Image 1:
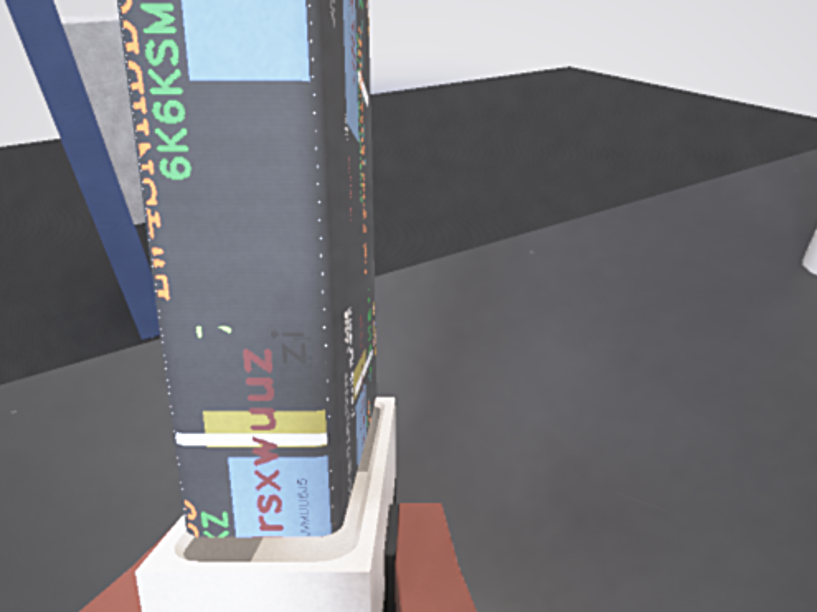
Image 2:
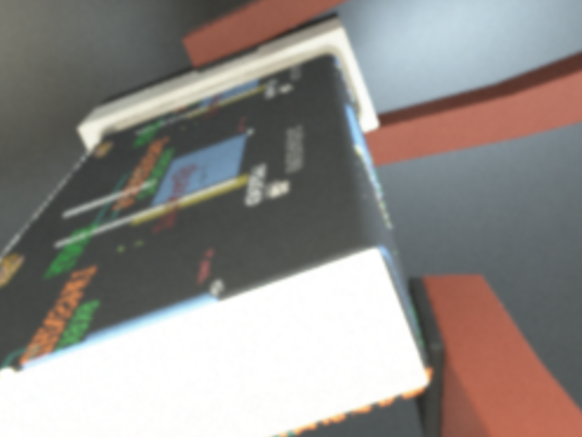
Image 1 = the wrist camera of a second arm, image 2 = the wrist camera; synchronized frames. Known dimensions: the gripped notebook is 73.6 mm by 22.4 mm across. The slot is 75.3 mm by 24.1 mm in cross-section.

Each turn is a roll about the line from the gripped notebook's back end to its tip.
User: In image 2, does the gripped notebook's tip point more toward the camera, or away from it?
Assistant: Away
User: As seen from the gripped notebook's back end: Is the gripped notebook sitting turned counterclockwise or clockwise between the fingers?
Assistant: Counterclockwise
